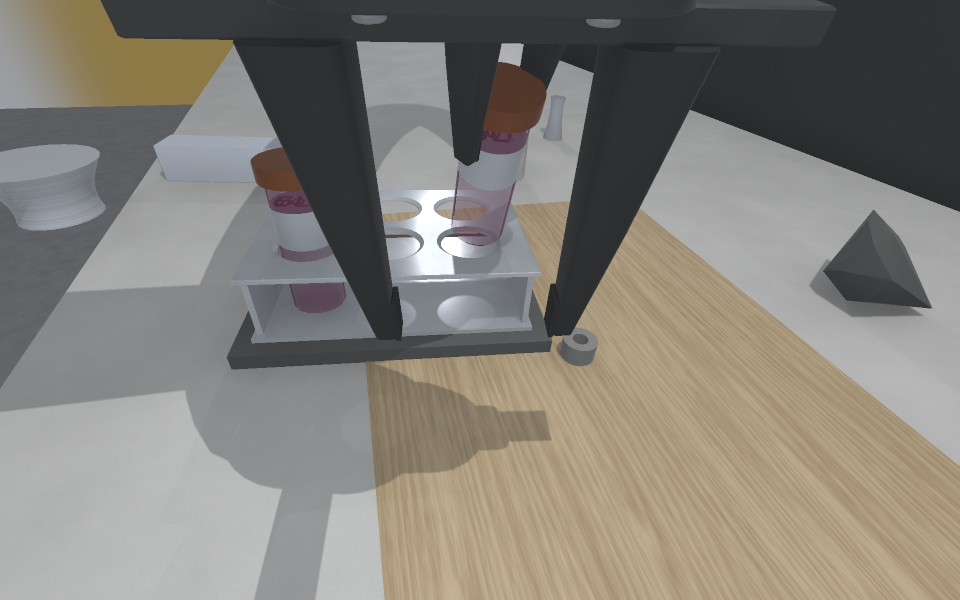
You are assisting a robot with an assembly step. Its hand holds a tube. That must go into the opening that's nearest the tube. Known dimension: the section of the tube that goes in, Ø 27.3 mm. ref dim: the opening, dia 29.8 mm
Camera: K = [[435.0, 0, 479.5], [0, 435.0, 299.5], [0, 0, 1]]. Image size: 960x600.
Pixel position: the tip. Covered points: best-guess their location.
(477, 226)
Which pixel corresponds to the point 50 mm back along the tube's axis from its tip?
(492, 147)
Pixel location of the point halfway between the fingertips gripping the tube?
(493, 142)
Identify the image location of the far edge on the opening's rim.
(469, 227)
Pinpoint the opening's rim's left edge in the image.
(440, 239)
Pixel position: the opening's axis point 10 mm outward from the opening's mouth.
(469, 224)
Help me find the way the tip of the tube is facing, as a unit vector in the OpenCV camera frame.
[-0.13, 0.53, 0.83]
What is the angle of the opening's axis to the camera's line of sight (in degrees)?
60.6°
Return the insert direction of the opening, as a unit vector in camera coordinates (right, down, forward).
[-0.05, 0.80, 0.60]
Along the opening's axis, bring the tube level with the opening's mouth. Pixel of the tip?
(476, 238)
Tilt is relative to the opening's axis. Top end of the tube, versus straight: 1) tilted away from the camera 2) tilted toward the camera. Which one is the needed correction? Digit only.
1
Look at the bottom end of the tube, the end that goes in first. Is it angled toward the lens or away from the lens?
away
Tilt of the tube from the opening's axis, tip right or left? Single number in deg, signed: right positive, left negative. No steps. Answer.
-5.1
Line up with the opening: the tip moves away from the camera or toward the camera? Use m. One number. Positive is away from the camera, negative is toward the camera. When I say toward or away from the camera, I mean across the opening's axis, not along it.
-0.0031
